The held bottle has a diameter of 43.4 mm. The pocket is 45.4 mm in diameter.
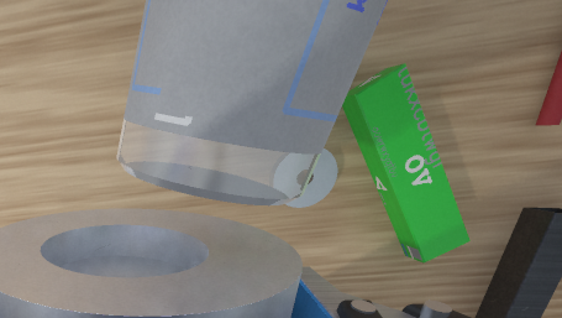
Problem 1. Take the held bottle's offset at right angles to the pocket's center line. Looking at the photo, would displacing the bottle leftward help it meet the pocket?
Yes

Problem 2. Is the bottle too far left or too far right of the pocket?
right

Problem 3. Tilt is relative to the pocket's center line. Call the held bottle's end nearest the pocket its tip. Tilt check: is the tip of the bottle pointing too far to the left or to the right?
left

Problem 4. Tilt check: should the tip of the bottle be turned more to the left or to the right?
right

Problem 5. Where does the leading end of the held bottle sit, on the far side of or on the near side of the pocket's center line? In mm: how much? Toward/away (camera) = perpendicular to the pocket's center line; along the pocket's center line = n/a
1 mm to the near side

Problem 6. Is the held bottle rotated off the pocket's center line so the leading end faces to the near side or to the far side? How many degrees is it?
2° to the far side

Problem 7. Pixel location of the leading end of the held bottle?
(202,180)

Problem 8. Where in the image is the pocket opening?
(122,246)

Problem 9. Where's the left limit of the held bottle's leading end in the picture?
(123,165)

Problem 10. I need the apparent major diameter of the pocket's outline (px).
168

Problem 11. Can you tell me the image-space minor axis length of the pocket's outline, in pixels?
53

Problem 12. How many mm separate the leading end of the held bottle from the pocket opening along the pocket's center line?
18 mm

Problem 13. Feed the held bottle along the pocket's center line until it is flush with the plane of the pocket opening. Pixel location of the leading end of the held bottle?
(194,250)

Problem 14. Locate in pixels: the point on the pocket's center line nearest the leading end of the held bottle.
(124,179)
